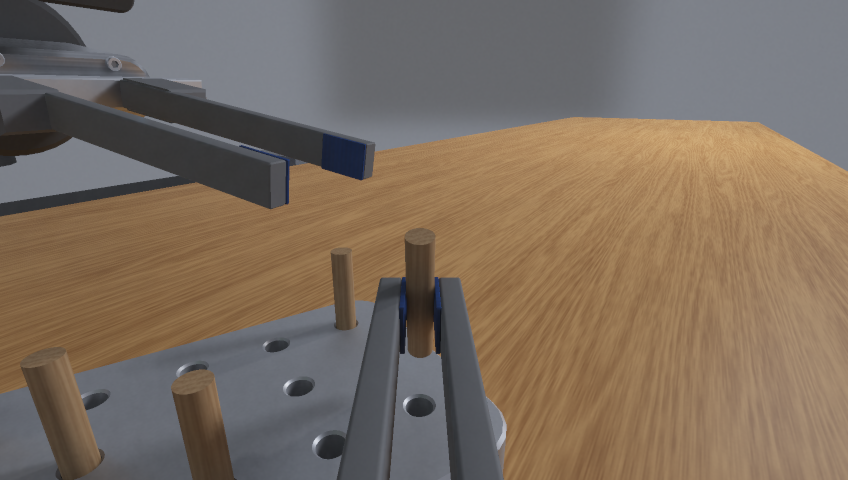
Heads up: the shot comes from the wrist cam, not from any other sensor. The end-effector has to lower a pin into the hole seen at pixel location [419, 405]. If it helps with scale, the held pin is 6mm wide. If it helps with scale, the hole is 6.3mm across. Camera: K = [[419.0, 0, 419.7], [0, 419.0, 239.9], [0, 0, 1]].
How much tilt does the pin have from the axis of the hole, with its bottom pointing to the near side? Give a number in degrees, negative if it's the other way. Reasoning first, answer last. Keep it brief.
If it were straight, the pin would be seen about 56° from end-on
It's seen about 42° from end-on
Its rear end leans 56 - 42 = 14° to the near side, so its bottom points to the far side
Answer: -14

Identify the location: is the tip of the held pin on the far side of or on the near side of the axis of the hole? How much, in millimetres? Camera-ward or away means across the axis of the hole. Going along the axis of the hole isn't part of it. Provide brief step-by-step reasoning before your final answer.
Bottom at (420, 348), hole at (419, 405)
Gap along the axis ≈ 9.4 mm
Pushed straight in, it lands at (420, 381)
Its miss has a component of 23.7 px to the far side
Scale that way ≈ 2.86 px/mm
Offset = 23.7 / 2.86 = 8.3 mm
Answer: far side, 8.3 mm

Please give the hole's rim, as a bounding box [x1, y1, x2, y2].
[405, 395, 433, 414]

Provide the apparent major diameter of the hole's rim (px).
28 px

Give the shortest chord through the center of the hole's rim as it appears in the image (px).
19 px

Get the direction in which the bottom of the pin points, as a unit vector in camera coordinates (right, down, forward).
[0.00, 0.83, 0.56]

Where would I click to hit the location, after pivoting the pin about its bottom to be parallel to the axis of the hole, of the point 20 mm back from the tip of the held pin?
(420, 270)
